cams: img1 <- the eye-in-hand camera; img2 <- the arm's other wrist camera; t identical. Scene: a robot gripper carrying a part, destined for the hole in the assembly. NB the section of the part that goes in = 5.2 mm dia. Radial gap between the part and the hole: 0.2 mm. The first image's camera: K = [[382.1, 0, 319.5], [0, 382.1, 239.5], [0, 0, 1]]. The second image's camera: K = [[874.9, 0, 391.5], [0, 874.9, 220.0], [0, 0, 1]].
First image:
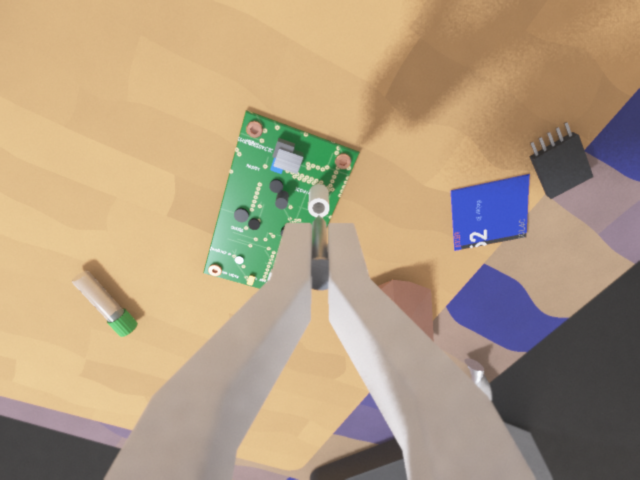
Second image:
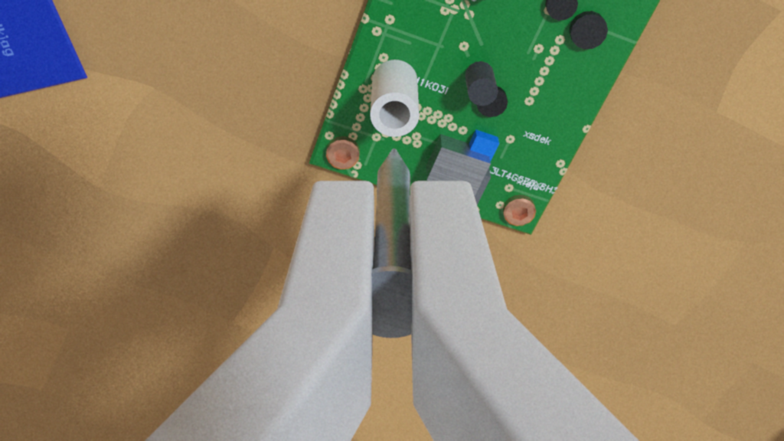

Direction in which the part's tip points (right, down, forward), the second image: [0.01, -0.57, 0.82]
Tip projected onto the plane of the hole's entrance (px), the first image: [319, 204]
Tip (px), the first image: [319, 215]
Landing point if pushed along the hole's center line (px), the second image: [394, 124]
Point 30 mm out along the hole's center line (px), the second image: [394, 204]
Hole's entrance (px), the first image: [318, 208]
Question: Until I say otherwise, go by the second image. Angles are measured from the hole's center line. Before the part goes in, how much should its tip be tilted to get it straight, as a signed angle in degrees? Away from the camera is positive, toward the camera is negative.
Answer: +2°
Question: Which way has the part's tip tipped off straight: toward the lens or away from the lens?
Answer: Toward the lens, by 2°.
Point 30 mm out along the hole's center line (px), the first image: [318, 247]
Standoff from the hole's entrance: 9.9 mm
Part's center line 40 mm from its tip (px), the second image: [391, 304]
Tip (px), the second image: [394, 150]
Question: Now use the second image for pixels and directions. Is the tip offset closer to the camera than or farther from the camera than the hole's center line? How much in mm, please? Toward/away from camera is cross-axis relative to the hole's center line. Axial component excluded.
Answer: Farther, 1.8 mm
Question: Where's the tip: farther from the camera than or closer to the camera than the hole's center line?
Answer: Farther
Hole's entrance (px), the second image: [394, 114]
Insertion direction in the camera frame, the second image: [0.00, -0.54, 0.84]
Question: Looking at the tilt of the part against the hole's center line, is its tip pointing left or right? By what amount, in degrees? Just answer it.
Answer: Right, 1°
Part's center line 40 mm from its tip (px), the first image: [320, 274]
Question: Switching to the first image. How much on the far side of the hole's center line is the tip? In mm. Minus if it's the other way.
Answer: -1.8
